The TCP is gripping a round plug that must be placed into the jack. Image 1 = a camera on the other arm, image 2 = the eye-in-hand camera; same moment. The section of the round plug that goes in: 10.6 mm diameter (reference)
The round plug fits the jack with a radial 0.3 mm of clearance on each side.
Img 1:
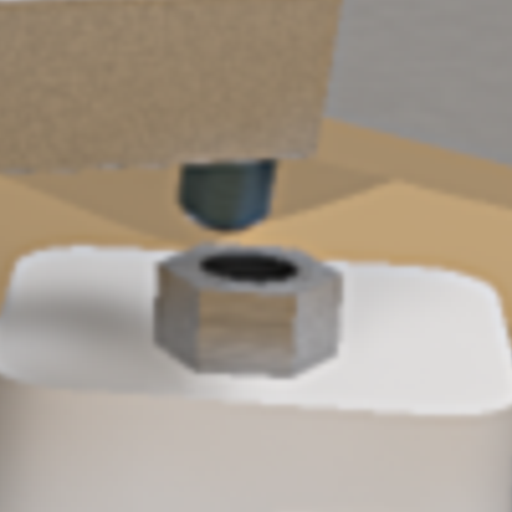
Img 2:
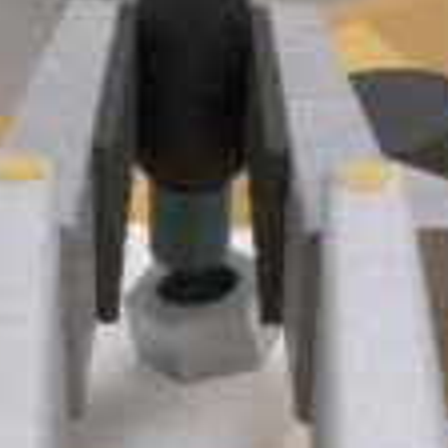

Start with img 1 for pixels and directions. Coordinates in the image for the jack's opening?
(249, 268)
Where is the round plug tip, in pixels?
(221, 217)
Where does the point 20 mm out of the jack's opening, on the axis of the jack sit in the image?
(259, 94)
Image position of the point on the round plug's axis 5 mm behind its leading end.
(227, 177)
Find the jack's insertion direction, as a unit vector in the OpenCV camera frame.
[-0.03, 0.97, 0.25]
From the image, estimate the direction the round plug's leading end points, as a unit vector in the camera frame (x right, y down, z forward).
[-0.10, 0.90, 0.42]
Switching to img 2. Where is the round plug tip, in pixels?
(189, 259)
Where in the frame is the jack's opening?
(198, 284)
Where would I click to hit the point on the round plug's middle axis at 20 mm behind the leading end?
(191, 119)
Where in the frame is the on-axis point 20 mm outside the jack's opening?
(168, 153)
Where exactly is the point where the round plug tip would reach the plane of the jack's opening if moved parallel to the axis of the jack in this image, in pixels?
(198, 299)
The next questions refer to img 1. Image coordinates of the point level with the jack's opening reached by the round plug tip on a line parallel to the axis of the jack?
(218, 270)
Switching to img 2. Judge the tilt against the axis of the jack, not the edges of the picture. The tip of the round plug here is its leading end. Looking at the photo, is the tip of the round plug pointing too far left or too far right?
It's pointing too far left.
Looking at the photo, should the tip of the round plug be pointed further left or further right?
It should be pointed further right.
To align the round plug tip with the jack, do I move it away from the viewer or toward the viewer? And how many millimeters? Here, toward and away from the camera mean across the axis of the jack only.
3.8 mm away
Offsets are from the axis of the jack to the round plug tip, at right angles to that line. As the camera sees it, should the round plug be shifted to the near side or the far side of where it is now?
the far side
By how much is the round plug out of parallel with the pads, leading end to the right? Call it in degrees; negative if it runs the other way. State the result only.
0
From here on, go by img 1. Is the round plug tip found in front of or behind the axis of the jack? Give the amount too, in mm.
1.5 mm in front
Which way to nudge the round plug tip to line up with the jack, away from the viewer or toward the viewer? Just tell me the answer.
away
